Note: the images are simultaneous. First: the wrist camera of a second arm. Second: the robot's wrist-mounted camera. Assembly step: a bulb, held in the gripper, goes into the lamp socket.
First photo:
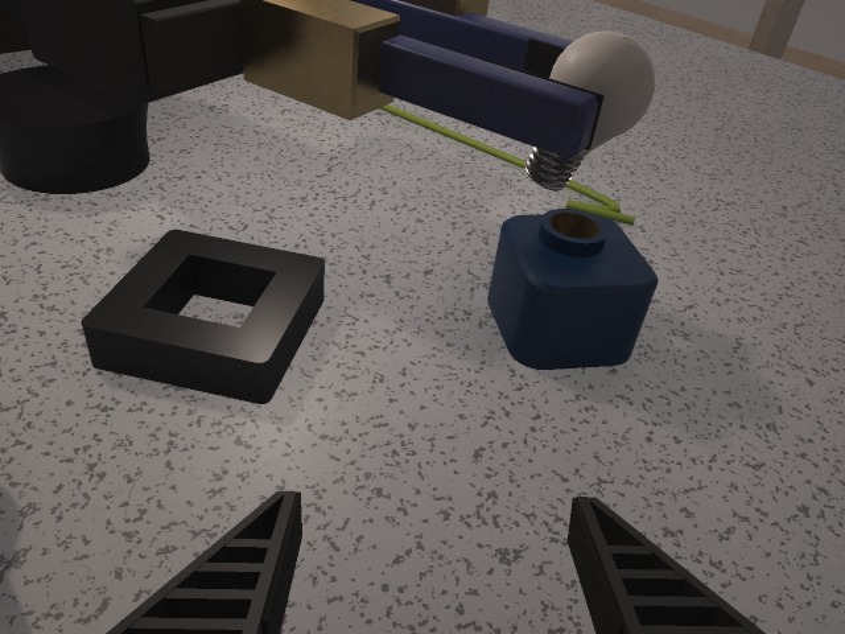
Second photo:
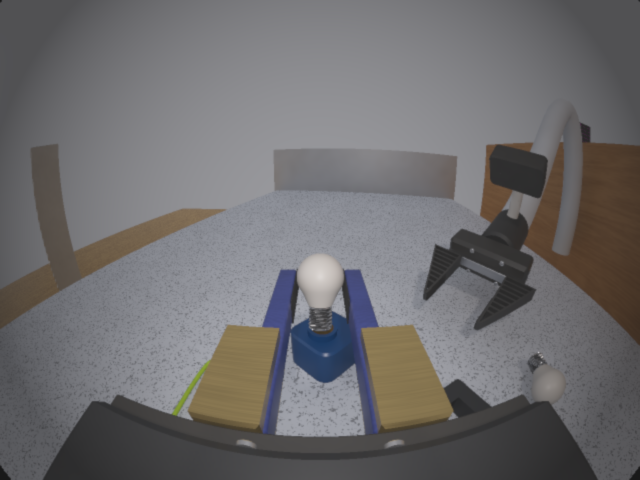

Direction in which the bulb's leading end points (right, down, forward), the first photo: [-0.36, 0.62, 0.70]
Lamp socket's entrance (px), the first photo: (574, 225)

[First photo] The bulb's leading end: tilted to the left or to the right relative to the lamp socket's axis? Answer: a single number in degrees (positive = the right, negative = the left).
-17

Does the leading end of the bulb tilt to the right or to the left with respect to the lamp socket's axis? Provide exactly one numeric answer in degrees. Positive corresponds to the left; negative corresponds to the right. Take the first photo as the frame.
17
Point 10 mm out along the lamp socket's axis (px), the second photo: (322, 315)
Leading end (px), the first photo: (544, 175)
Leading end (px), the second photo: (320, 327)
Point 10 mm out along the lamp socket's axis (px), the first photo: (582, 194)

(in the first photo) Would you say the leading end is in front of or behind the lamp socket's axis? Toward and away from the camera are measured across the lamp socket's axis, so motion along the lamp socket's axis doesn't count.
Behind

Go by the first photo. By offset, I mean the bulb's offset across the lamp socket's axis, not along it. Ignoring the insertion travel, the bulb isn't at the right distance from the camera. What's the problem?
It's too far from the camera.

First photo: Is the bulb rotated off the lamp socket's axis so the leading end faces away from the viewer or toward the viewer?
Away

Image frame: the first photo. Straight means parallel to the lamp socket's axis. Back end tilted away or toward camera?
toward
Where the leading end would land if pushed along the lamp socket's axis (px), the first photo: (537, 208)
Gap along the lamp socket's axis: 10.8 mm
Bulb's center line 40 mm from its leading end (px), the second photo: (320, 259)
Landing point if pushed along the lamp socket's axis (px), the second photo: (320, 340)
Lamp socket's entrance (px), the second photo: (322, 327)

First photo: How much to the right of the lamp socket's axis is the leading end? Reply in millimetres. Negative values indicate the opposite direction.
-11.7

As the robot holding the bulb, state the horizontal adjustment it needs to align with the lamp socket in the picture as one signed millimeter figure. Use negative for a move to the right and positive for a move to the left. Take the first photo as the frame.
-11.7 mm

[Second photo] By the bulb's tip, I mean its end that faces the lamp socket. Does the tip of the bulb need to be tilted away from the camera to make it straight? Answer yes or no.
yes

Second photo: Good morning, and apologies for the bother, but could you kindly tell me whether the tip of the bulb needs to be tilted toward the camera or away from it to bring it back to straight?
Away
